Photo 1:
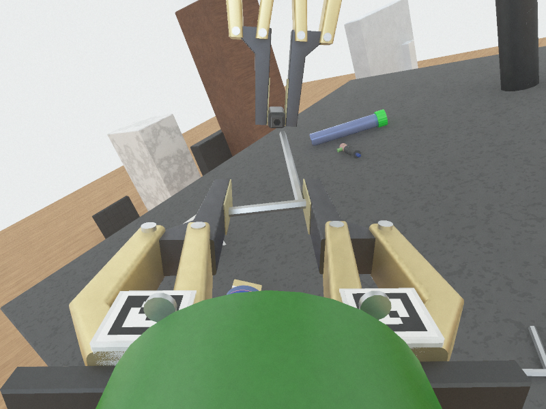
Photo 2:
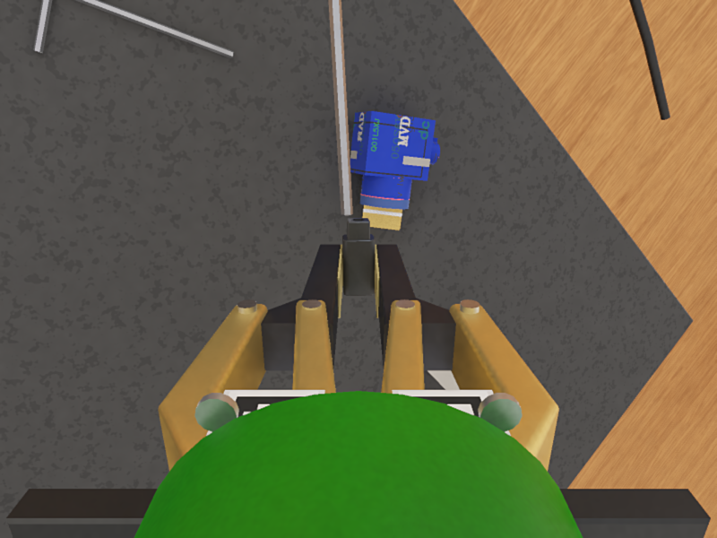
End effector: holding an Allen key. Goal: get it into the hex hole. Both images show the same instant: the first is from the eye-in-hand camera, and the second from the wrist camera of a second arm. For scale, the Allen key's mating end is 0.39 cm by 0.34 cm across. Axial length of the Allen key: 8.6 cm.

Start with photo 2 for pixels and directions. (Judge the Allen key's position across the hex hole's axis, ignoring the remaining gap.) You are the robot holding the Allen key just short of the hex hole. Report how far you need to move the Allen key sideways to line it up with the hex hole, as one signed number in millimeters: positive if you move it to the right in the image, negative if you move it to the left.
+3.6 mm

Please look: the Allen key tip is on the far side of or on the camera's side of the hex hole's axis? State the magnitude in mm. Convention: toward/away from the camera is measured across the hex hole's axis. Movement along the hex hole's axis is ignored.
6.5 mm to the far side

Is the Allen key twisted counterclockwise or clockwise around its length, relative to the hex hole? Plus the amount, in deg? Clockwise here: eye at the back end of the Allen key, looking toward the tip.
Can't tell exactly from this view: somewhere between 16 deg clockwise and 20 deg counterclockwise. A closer look or another angle would help.

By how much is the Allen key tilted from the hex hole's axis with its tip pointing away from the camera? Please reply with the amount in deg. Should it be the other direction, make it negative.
-5

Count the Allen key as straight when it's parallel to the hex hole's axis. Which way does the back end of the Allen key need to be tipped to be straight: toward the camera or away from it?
The back end needs to be tipped toward the camera.

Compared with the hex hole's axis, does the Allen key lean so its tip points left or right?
right

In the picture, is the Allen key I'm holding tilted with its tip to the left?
No

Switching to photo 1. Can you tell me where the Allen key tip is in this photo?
(282, 133)

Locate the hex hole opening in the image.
(277, 122)

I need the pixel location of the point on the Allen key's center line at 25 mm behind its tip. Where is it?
(286, 149)

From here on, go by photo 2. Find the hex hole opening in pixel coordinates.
(358, 219)

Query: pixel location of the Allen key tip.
(347, 215)

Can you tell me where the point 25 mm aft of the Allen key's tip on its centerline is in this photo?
(342, 136)

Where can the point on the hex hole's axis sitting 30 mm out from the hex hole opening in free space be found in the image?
(357, 121)

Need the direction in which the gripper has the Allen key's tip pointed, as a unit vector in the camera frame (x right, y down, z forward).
[0.05, 0.98, 0.20]

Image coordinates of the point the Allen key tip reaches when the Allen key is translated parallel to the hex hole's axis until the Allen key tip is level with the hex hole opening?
(347, 216)

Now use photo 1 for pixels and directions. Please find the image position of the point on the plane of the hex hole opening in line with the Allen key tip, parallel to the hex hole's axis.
(282, 133)

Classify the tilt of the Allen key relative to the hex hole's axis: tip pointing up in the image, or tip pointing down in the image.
up

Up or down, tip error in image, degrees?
Up 6°
